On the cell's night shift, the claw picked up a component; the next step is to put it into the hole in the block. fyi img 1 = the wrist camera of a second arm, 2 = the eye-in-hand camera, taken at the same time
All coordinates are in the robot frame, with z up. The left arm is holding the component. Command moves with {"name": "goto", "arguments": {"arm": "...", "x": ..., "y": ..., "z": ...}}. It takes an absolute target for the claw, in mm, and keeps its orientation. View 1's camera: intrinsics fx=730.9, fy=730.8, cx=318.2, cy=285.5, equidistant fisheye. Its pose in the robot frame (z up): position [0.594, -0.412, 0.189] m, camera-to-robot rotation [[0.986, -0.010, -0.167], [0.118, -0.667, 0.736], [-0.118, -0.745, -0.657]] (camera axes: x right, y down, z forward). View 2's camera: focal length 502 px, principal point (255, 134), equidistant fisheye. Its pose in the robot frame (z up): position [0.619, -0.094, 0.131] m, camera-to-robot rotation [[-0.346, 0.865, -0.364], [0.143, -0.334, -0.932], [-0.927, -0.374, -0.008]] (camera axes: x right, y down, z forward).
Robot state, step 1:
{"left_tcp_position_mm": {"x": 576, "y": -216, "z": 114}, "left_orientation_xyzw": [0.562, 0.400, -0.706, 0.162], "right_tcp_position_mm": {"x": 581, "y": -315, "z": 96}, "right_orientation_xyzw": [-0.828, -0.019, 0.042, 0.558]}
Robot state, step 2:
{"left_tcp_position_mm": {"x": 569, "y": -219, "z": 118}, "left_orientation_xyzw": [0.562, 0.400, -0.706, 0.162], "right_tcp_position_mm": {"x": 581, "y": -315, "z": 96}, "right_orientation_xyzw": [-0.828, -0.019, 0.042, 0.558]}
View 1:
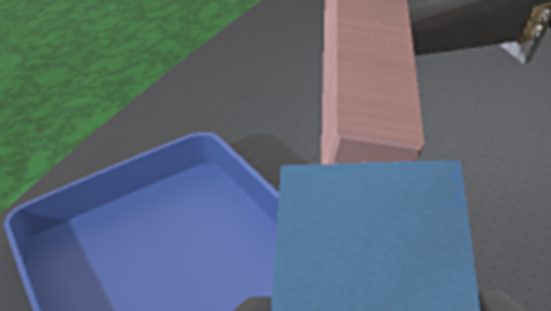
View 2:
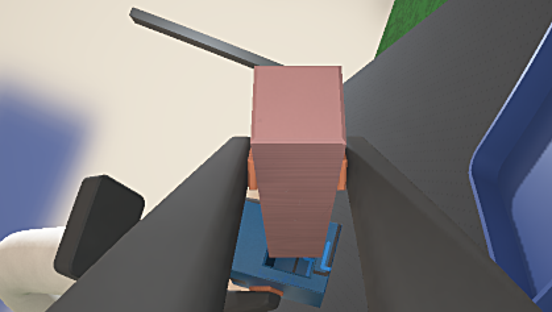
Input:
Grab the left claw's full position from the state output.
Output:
{"x": 569, "y": -219, "z": 118}
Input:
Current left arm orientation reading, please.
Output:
[0.562, 0.400, -0.706, 0.162]
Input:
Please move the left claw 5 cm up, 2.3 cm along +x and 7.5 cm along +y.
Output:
{"name": "goto", "arguments": {"arm": "left", "x": 592, "y": -144, "z": 168}}
